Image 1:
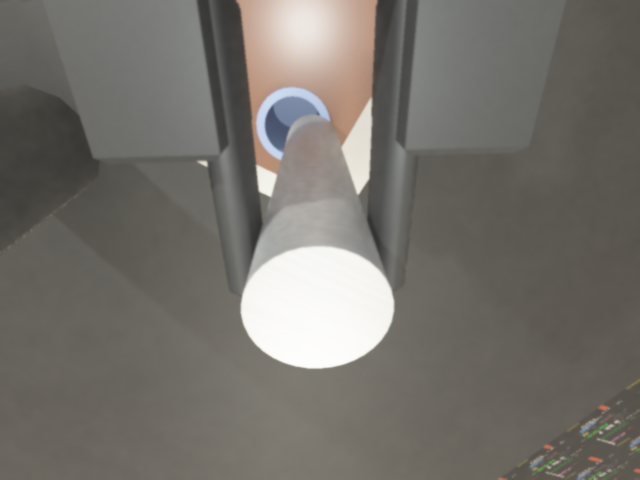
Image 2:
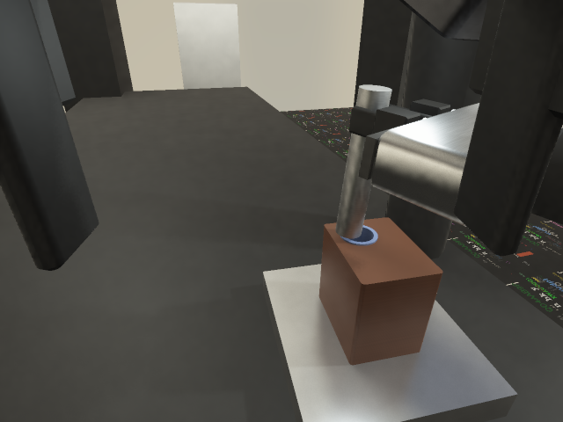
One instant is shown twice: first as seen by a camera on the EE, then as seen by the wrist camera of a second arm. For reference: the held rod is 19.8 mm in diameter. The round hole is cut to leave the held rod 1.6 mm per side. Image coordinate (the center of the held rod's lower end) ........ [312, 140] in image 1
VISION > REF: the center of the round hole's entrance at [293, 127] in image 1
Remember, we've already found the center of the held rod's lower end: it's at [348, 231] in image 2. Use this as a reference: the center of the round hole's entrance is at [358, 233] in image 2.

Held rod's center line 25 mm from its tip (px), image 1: [313, 156]
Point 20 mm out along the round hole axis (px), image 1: [292, 141]
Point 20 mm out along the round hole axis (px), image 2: [361, 211]
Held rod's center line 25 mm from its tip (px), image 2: [353, 202]
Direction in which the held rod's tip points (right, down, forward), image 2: [-0.06, 0.86, 0.51]
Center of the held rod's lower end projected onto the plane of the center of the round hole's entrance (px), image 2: [347, 234]
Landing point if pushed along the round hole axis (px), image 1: [312, 138]

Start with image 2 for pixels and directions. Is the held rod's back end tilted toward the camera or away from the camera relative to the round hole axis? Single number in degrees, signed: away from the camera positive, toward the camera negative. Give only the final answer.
-1

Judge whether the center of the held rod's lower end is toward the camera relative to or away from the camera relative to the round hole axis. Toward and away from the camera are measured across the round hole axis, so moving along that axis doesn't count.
Toward

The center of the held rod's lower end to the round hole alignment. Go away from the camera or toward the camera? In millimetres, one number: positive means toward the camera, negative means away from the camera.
-3

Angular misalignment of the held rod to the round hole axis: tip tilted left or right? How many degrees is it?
Left, 4°

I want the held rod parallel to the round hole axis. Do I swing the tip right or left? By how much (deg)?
Right, 4°

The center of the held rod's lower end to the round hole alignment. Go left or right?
Right

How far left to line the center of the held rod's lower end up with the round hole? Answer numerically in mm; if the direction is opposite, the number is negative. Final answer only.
-8

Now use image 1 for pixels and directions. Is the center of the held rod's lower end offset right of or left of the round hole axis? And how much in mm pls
Right, 7 mm

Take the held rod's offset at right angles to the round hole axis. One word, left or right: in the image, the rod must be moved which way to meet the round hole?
left
